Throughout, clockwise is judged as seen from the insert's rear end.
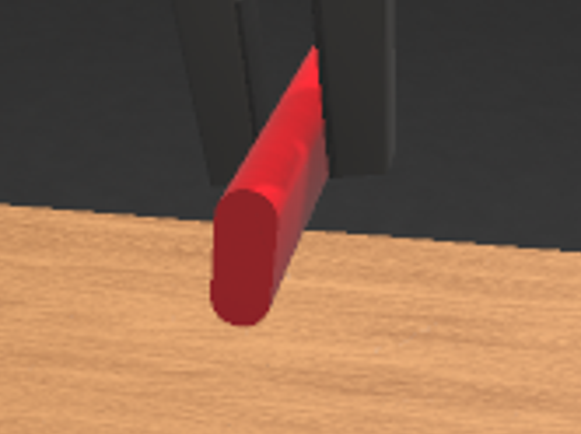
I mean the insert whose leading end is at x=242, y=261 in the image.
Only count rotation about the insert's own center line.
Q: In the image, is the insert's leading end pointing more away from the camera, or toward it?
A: Toward
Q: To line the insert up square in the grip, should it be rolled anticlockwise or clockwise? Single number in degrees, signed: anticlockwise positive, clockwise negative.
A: -12
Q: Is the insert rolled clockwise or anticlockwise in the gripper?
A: Anticlockwise
